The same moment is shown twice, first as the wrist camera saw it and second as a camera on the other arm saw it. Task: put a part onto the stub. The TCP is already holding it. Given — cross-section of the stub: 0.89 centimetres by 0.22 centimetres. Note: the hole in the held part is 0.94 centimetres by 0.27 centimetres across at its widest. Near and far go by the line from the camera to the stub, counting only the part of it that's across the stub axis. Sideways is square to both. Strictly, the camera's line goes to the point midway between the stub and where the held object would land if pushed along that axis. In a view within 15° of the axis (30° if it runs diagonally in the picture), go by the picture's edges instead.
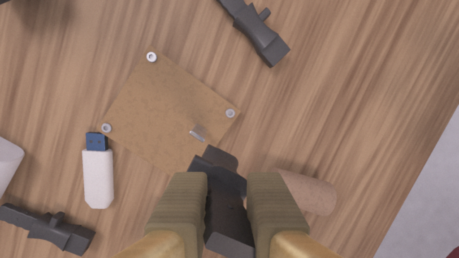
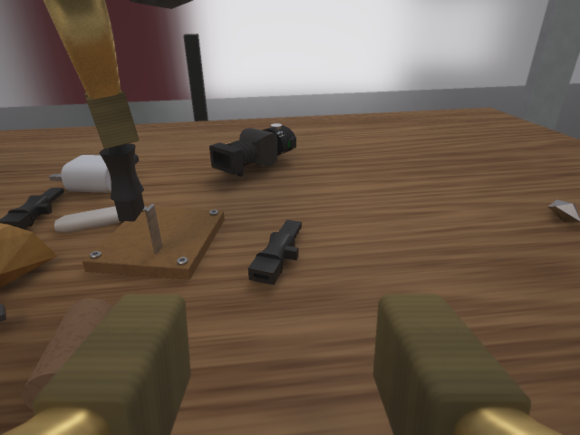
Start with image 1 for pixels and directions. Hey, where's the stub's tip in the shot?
(196, 136)
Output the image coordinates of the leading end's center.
(217, 157)
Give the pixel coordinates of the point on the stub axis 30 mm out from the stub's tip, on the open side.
(188, 153)
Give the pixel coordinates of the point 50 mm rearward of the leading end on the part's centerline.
(226, 215)
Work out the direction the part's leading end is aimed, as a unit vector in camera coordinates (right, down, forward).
[-0.09, -0.16, 0.98]
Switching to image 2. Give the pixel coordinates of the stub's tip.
(149, 206)
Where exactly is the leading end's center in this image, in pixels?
(132, 214)
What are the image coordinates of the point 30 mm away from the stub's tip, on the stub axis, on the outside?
(139, 156)
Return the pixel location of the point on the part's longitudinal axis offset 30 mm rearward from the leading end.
(120, 161)
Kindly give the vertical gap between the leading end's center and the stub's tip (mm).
3 mm
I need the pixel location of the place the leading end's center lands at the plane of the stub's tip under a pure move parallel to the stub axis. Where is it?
(133, 219)
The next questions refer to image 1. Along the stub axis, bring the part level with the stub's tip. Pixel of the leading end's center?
(217, 155)
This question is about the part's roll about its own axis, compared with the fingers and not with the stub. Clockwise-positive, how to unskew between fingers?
-29°
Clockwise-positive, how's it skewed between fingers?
+29°
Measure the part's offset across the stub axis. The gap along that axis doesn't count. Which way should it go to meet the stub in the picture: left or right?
Left
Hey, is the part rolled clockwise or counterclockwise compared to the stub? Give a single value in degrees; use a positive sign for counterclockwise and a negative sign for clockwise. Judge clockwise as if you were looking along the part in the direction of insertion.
7
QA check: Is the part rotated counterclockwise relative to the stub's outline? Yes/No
Yes
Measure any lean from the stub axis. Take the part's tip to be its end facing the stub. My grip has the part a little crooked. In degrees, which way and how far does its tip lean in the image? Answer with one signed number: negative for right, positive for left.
2°
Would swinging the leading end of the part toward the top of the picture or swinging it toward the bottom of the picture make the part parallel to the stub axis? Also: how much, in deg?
0°
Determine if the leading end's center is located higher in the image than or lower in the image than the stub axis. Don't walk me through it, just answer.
Lower
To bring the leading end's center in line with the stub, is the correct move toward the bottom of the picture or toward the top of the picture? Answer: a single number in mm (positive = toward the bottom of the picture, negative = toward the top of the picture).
-10
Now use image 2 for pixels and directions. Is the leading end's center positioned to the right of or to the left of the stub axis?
Left
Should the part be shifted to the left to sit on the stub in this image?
No
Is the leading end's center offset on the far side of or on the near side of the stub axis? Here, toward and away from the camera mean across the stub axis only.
Near side
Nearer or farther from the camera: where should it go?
farther
